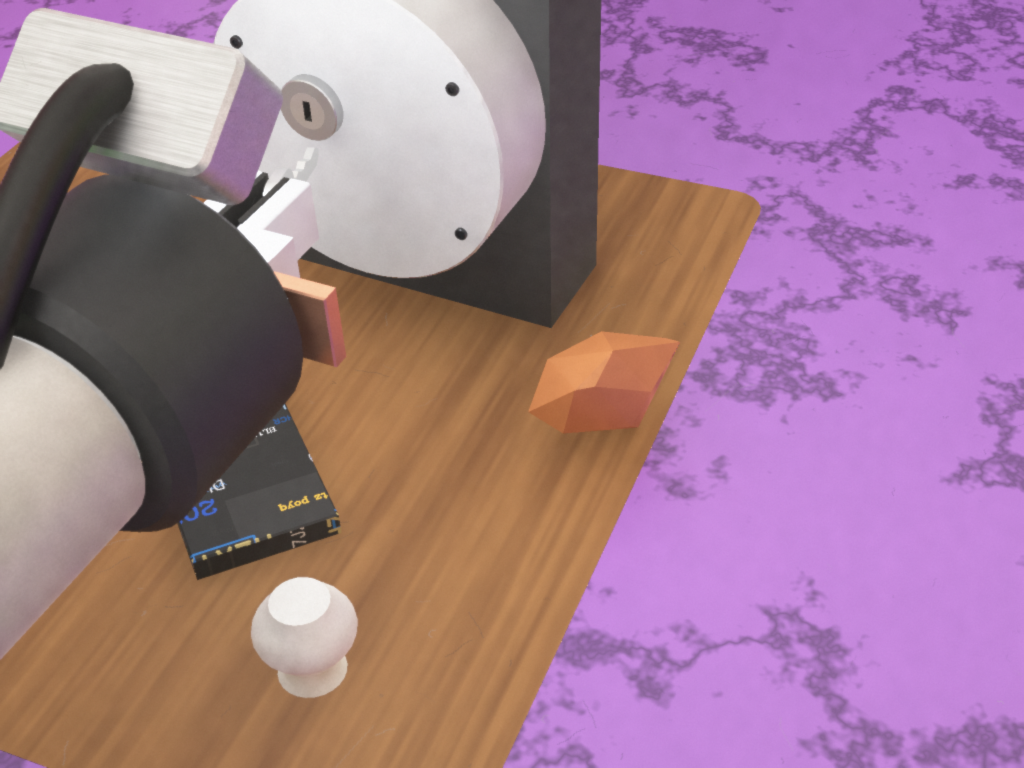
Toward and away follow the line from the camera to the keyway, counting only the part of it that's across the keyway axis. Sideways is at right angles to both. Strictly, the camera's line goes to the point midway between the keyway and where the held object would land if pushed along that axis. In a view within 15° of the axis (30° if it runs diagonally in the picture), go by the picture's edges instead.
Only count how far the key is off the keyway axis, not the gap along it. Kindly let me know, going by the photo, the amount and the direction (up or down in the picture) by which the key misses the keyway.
Down, 11 mm
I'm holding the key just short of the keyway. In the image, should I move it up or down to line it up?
up
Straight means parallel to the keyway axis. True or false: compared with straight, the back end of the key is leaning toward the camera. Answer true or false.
true
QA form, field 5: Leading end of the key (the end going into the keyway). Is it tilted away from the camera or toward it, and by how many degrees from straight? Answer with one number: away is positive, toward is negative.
13.7°
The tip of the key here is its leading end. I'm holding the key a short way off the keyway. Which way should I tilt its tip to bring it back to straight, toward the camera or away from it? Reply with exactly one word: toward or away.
toward
